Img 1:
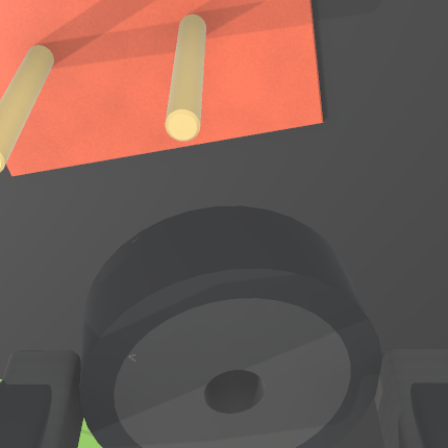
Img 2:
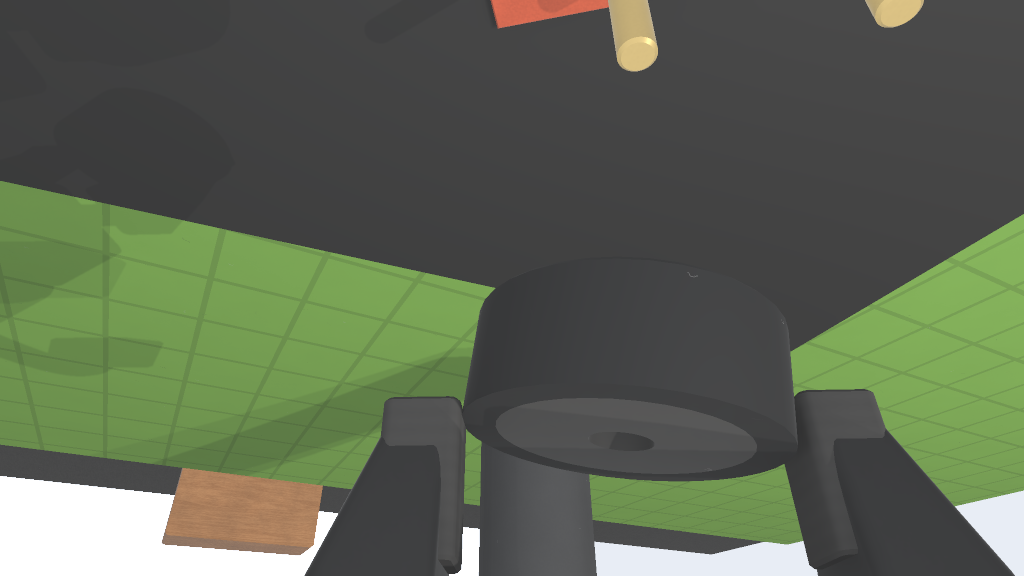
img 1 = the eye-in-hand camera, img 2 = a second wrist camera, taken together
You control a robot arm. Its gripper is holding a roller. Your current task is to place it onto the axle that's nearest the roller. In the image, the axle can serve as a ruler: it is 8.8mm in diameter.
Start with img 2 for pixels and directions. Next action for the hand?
Tilt the roller's back end 8.9° right and 2.4° towards the camera, pivoting on its leading end. Shift the roller 9.3 mm right and 3.0 mm away from the camera. Then guide it straight on.
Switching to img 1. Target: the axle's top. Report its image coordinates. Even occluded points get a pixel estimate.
(182, 127)
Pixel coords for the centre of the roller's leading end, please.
(219, 320)
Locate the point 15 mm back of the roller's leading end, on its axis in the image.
(232, 382)
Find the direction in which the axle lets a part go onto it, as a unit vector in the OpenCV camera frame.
[0.01, -0.67, 0.74]
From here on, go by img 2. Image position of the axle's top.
(637, 56)
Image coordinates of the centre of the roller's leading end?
(626, 332)
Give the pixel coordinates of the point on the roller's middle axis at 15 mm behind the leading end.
(621, 426)
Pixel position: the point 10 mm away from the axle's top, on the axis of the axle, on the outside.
(643, 87)
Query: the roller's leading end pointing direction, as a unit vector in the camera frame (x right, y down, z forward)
[0.13, -0.87, 0.47]
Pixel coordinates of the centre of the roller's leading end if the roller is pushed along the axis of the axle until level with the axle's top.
(592, 55)
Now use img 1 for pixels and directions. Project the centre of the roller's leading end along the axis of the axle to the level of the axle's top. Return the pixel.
(221, 129)
